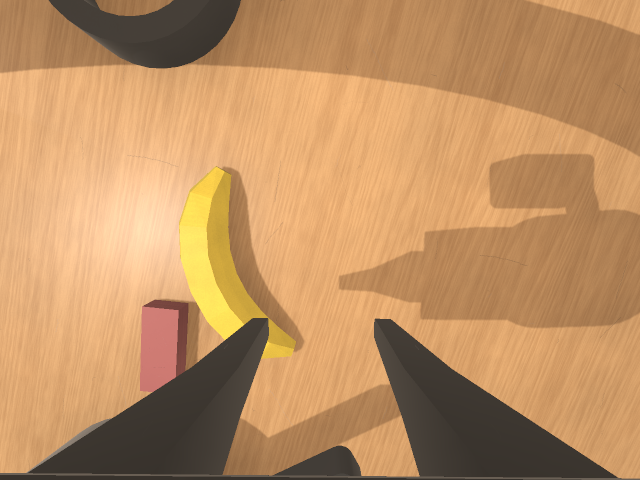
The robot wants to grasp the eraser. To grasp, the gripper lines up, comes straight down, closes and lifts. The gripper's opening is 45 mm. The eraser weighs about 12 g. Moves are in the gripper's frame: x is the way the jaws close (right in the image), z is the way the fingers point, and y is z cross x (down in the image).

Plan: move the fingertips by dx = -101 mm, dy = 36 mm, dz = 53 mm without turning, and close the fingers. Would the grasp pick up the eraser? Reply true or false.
true

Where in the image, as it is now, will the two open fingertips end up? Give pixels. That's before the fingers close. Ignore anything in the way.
(130, 343) and (199, 343)

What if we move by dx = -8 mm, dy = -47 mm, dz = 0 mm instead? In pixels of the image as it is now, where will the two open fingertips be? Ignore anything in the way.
(245, 216) and (356, 217)

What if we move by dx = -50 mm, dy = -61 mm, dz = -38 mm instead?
(39, 165) and (215, 166)

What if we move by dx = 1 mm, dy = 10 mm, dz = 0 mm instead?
(272, 349) and (376, 349)

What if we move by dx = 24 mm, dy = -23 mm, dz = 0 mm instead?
(324, 273) and (433, 274)
